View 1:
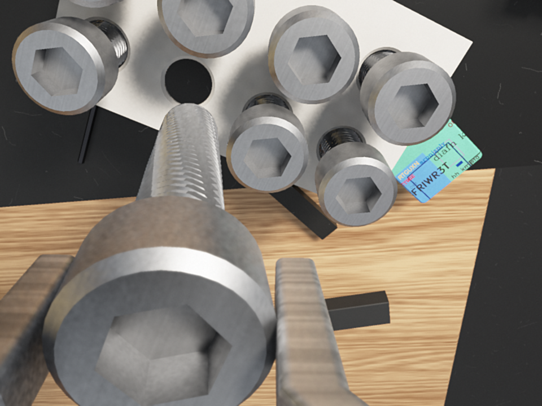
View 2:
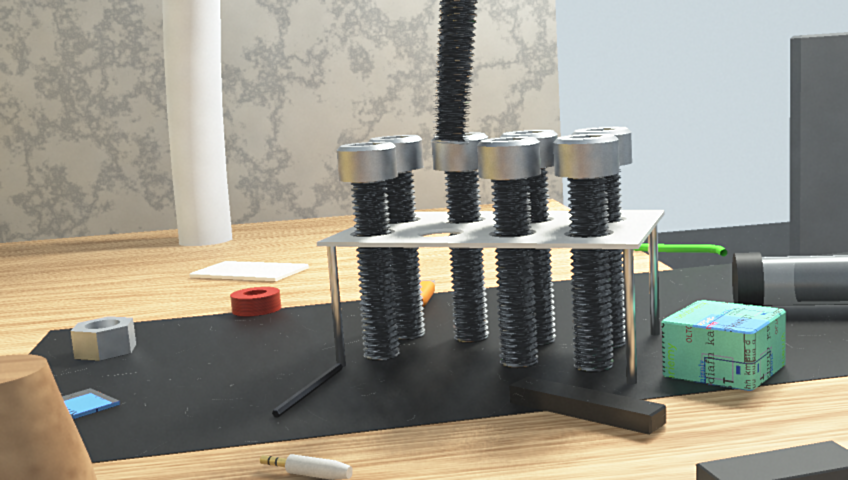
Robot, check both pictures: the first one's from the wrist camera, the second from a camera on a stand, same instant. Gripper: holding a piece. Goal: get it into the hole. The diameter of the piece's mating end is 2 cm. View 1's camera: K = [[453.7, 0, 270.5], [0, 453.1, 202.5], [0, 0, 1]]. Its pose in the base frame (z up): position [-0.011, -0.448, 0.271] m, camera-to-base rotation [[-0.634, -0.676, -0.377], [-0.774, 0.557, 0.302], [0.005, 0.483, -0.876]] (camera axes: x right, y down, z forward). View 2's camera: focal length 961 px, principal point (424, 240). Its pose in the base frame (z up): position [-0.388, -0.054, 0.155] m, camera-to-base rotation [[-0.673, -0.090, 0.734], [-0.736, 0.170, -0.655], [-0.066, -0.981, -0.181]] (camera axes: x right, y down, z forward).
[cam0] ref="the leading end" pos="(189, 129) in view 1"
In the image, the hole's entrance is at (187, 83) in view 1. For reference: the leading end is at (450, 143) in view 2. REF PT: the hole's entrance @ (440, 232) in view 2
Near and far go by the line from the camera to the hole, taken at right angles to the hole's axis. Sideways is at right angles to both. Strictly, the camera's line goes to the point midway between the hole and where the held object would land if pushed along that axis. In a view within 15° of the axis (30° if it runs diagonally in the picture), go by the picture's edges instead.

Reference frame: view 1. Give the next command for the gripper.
Tilt the piece's rear end 4° to the left and 8° further from the camera, pivoting on its leading end. Move the piece 9 mm to the left. Then push it straight in.
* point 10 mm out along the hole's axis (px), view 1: (184, 89)
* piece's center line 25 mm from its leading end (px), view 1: (187, 150)
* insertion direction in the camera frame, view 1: [-0.01, -0.48, 0.88]
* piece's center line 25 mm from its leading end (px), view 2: (453, 93)
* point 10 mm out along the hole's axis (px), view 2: (439, 213)
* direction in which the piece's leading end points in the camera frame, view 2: [-0.06, 0.99, 0.09]
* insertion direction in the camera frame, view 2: [0.07, 0.98, 0.18]
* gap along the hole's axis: 46 mm
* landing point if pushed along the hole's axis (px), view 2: (455, 233)
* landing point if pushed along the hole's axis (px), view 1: (205, 94)
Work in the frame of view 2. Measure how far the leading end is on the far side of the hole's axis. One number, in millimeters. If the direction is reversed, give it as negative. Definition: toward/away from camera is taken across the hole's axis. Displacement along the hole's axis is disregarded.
-4
